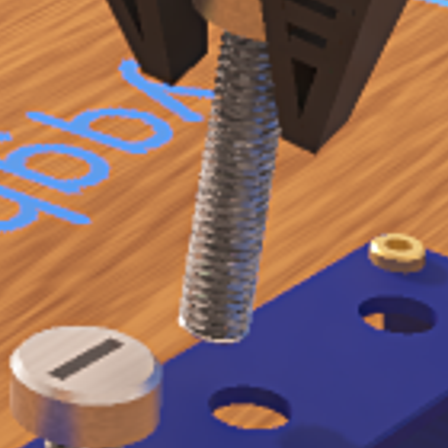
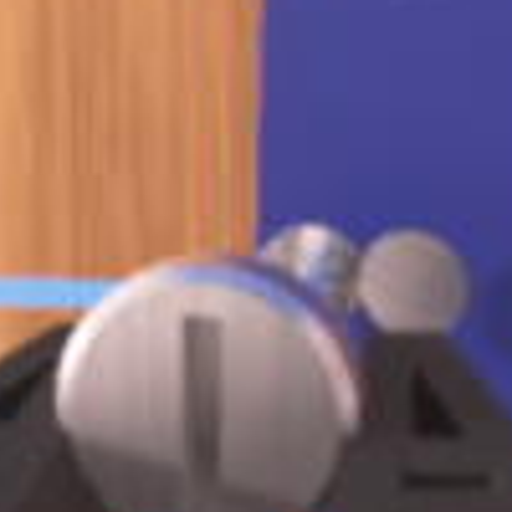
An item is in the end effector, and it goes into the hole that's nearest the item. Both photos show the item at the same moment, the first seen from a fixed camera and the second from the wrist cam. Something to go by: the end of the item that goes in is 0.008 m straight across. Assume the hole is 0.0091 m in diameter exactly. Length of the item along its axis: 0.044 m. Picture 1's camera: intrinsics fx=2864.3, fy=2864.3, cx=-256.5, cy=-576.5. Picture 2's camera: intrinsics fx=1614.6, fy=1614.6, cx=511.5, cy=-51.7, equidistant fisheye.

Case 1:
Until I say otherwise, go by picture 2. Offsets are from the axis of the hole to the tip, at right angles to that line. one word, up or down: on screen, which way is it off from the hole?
up
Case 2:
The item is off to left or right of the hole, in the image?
Left
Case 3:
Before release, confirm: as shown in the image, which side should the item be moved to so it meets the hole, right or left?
Right
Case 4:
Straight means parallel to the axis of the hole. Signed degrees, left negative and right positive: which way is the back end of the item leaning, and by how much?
+7°
